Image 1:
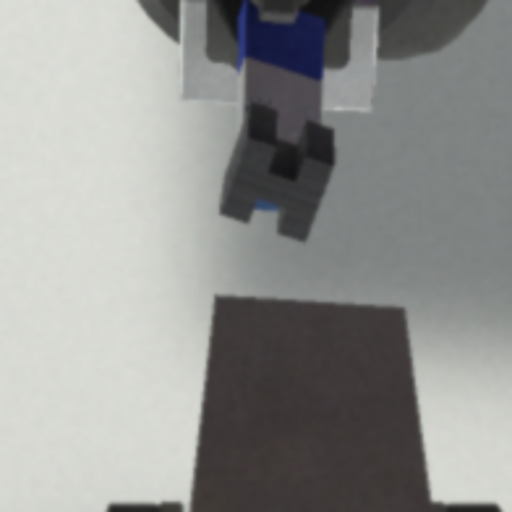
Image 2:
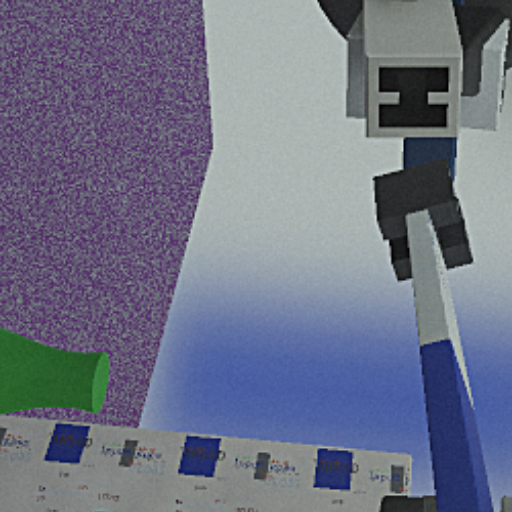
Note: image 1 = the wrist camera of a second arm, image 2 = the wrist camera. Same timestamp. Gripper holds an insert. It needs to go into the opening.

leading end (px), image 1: [276, 190]
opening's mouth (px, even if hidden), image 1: [304, 380]
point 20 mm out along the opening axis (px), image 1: [304, 247]
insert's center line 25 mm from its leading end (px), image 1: [279, 96]
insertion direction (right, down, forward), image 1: [-0.10, 0.29, -0.95]
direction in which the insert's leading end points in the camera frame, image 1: [-0.09, 0.26, -0.96]
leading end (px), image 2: [418, 196]
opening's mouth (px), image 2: [413, 97]
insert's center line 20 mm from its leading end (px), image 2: [436, 308]
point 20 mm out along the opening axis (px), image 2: [422, 174]
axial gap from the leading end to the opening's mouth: 28.6 mm
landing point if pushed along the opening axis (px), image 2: [407, 81]
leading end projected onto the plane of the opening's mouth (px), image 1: [269, 366]

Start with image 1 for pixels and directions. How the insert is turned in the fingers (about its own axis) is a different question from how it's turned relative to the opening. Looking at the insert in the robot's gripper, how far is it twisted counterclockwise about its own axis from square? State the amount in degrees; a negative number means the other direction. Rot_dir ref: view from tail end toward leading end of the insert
16

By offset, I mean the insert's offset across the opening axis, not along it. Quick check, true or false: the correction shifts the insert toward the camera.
False

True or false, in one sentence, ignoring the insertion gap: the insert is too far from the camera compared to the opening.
False, it is not too far from the camera.

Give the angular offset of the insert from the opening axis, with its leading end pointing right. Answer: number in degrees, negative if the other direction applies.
0

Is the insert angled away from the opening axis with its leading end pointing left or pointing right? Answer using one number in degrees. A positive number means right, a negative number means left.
0

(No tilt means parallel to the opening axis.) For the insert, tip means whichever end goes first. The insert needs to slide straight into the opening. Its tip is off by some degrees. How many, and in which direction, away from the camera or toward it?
2 degrees, toward the camera.

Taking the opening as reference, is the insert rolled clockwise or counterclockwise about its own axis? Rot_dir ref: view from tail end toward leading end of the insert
counterclockwise

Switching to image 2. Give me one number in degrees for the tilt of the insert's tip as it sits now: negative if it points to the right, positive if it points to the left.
+2°

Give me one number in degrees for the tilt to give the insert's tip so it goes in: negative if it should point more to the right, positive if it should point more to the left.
-2°
